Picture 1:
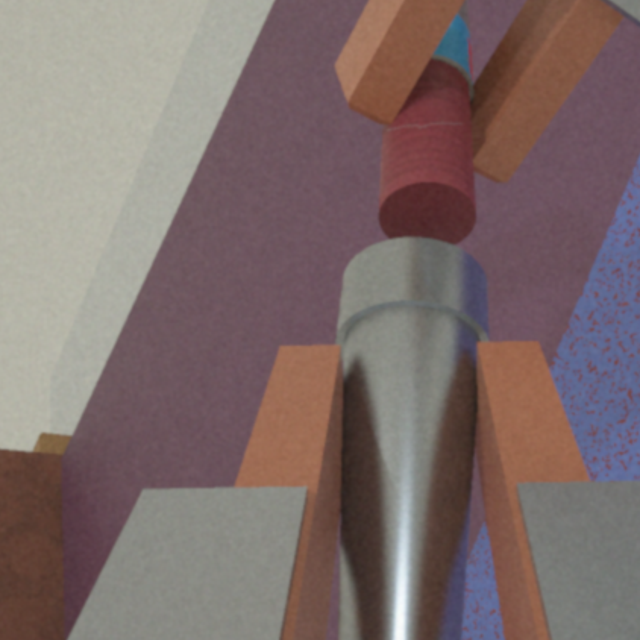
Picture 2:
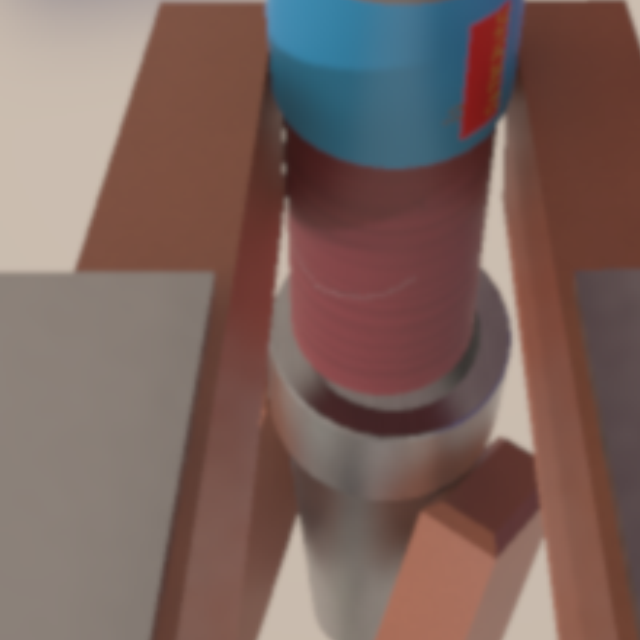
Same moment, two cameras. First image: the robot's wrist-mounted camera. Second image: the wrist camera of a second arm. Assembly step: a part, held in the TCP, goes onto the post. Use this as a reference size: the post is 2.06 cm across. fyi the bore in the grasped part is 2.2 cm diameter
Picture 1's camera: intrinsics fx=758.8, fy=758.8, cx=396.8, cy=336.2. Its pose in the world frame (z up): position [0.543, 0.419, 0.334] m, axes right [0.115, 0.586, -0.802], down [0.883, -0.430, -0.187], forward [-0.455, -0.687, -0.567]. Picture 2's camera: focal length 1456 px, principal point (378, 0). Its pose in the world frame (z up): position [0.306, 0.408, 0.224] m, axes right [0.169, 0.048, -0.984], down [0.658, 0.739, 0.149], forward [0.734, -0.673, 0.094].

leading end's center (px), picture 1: (415, 285)
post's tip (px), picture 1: (427, 218)
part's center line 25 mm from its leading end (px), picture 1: (410, 389)
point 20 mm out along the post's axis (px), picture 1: (427, 293)
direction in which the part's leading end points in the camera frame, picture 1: [0.05, -0.81, 0.58]
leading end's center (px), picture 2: (390, 327)
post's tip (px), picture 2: (382, 313)
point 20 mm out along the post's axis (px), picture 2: (378, 402)
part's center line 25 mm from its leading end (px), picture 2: (380, 425)
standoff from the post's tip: 13 mm
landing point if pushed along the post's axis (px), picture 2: (393, 265)
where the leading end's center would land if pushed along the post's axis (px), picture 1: (415, 238)
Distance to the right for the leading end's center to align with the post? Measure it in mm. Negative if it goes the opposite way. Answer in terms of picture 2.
-1
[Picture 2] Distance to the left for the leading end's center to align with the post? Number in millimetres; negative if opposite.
1
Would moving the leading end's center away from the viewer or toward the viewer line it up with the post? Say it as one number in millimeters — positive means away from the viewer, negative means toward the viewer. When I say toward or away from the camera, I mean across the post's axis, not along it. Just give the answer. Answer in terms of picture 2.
-6
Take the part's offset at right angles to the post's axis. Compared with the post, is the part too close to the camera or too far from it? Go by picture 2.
Too far
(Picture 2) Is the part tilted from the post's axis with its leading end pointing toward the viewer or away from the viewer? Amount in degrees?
0°
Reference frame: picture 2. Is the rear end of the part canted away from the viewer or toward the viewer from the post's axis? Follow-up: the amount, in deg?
0°
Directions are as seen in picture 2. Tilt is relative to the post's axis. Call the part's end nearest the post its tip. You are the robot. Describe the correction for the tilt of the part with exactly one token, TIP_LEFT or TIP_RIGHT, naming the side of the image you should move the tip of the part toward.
TIP_LEFT
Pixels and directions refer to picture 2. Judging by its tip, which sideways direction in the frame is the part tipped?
Right
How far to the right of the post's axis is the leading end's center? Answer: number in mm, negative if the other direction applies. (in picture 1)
-3
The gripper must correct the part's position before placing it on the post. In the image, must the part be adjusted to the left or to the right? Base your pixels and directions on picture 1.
To the right
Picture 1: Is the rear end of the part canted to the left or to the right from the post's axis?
left
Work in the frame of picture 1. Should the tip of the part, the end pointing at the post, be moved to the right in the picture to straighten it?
No
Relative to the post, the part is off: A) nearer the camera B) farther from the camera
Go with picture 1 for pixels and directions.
B
